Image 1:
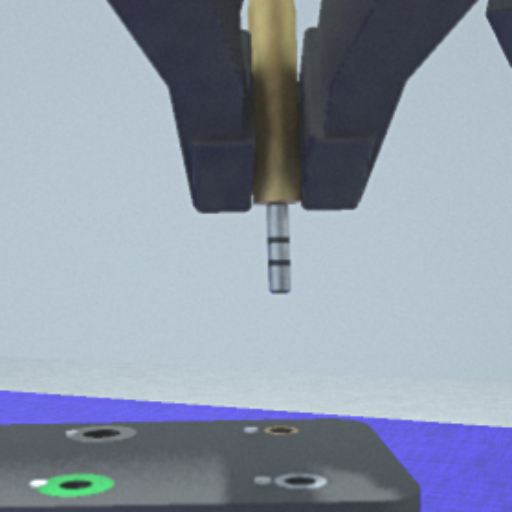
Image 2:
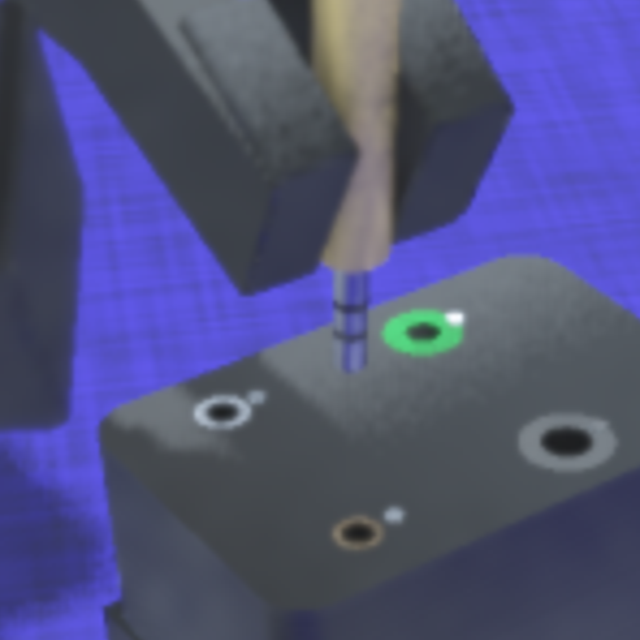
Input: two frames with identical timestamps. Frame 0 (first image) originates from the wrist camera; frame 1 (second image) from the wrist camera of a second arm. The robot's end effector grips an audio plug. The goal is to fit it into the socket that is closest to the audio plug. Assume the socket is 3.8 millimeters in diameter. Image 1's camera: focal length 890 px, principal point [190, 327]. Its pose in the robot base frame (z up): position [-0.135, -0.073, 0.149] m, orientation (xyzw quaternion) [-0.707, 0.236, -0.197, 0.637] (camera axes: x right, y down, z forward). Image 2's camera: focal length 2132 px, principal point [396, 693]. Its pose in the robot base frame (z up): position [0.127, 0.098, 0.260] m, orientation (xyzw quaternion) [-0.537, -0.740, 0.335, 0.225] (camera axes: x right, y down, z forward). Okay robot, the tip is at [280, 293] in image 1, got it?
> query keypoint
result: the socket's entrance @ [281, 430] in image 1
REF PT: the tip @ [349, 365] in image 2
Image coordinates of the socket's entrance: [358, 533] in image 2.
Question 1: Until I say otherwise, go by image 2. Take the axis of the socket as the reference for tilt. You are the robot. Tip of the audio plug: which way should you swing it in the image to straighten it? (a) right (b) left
a

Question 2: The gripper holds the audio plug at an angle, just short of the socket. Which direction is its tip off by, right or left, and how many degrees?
Left, 3.1 degrees

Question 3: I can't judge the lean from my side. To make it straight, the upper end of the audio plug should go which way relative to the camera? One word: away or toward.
away

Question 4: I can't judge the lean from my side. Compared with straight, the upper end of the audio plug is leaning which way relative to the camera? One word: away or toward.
toward
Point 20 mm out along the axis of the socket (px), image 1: [279, 304]
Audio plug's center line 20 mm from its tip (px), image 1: [276, 164]
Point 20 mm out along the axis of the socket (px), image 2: [350, 379]
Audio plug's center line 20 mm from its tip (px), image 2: [352, 196]
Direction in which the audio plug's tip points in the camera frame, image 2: [-0.03, 0.70, 0.72]
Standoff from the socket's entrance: 21.7 mm
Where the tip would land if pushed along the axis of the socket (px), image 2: [358, 533]
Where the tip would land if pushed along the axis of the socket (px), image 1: [281, 430]

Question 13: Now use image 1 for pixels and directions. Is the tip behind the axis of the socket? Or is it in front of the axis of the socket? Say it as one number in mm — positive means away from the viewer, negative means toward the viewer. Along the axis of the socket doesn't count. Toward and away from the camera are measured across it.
0.0
